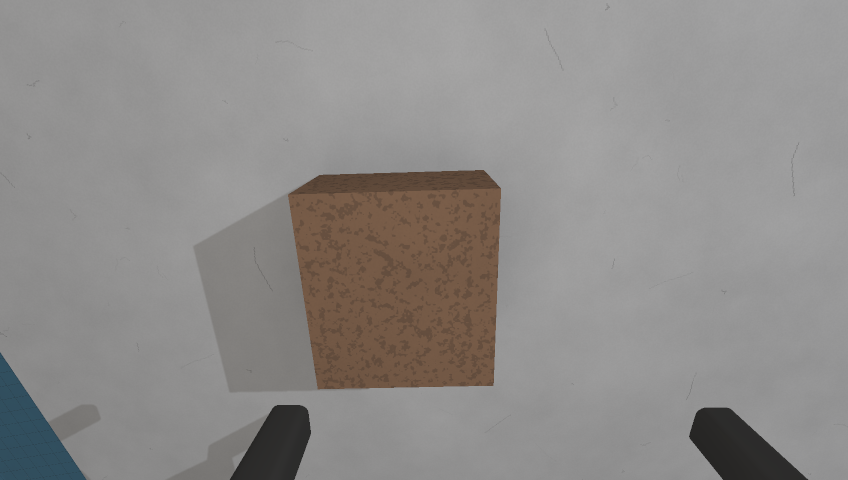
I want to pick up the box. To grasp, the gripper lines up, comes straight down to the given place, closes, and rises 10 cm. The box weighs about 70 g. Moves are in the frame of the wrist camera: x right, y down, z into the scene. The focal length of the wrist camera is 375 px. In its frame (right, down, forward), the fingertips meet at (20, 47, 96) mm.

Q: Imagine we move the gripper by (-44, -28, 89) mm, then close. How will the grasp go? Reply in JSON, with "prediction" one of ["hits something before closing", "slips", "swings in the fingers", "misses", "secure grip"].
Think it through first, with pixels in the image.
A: Open fingertips: (275, 277) and (473, 278)
Their height above the table: 7 mm
Way in: a finger hits the box at (485, 327).
Answer: {"prediction": "hits something before closing"}

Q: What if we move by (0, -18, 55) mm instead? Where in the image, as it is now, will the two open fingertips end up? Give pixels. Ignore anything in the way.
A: (351, 311) and (594, 312)

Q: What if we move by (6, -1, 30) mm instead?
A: (355, 375) and (646, 376)

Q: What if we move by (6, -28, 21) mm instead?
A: (349, 300) and (662, 301)

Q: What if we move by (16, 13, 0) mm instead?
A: (372, 473) and (755, 476)

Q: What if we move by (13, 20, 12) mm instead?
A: (365, 469) and (706, 472)

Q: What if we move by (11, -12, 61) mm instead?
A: (380, 324) and (614, 325)

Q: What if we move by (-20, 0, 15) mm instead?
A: (259, 397) and (588, 399)
